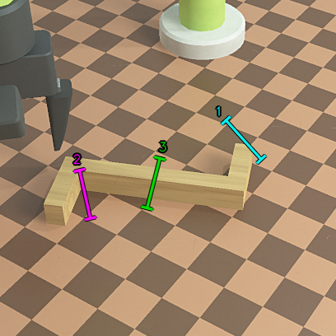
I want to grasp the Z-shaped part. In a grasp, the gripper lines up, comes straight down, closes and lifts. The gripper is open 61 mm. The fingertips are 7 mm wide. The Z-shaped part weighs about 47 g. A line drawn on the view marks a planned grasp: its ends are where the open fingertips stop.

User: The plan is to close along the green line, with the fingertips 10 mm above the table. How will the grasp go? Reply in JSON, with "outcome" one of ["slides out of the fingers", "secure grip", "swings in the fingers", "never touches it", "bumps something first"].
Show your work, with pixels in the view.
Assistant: Open fingertips: (147, 208) and (159, 158)
Way in: clear.
The fingers overlap it by 12 mm from their tips.
Width at the pads: 14 mm
Once gripped, the pads press on it head-on.
Weight: about 47 g
Center of mass: (153, 183), 0 mm horizontally from the middle of where it's gripped
The pads can hold that.
Answer: {"outcome": "secure grip"}
